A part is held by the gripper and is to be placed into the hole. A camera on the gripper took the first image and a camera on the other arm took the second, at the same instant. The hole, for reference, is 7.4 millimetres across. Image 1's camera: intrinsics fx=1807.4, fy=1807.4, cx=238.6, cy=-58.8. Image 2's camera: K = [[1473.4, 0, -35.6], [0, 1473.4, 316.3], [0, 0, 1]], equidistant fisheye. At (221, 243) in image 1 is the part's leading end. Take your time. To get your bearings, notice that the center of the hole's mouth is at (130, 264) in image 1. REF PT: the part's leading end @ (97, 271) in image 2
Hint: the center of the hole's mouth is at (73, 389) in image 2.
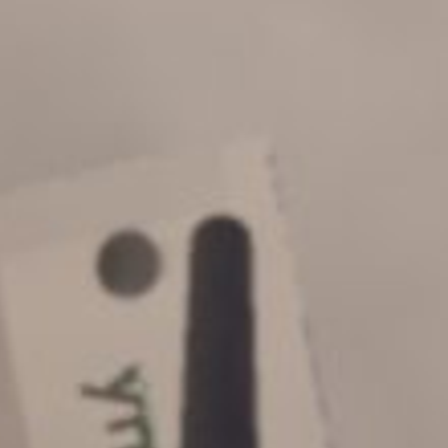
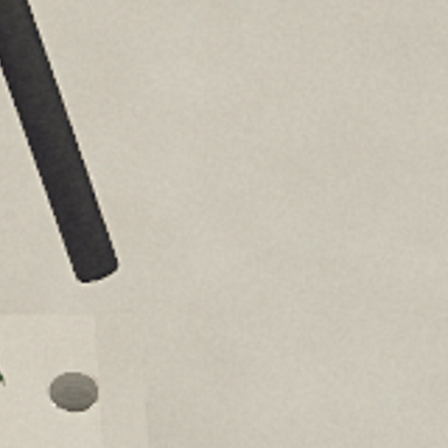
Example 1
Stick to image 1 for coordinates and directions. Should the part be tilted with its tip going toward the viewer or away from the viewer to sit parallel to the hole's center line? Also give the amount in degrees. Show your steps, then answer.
Tip at (221, 243)
30 mm back along its center line: (219, 400)
If it were straight, that would be at (357, 237)
The difference has a component of 120.7 px toward the viewer
At about 11.87 px/mm, that's 120.7 / 11.87 = 10.2 mm
Its rear end leans asin(10.2 / 30) = 20° that way, so its tip points away from the viewer
Final answer: 20° toward

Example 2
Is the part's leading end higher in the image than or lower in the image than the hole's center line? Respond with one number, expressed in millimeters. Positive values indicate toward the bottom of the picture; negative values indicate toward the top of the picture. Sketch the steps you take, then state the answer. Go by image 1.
Tip at (221, 243), hole at (130, 264)
Gap along the axis ≈ 26.8 mm
Pushed straight in, it lands at (132, 247)
Its miss has a component of 17.3 px toward the top of the picture
Scale that way ≈ 9.5 px/mm
Offset = 17.3 / 9.5 = 1.8 mm
Final answer: -1.8

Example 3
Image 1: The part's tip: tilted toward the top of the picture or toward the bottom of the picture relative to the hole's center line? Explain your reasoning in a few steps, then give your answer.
Tip at (221, 243)
30 mm back along its center line: (219, 400)
If it were straight, that would be at (357, 237)
The difference has a component of 159.2 px toward the bottom of the picture
At about 13.15 px/mm, that's 159.2 / 13.15 = 12.1 mm
Its rear end leans asin(12.1 / 30) = 24° that way, so its tip points toward the top of the picture
Final answer: up
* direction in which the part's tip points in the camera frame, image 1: [-0.01, -0.24, 0.97]
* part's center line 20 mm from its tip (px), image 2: (50, 134)
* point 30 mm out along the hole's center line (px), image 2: (85, 251)
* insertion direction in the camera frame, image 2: [0.01, 0.64, 0.77]
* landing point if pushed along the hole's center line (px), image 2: (85, 392)

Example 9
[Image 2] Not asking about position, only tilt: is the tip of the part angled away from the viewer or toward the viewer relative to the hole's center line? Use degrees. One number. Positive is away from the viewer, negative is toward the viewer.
-23

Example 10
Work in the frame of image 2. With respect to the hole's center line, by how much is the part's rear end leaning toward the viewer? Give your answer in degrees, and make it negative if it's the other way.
-23
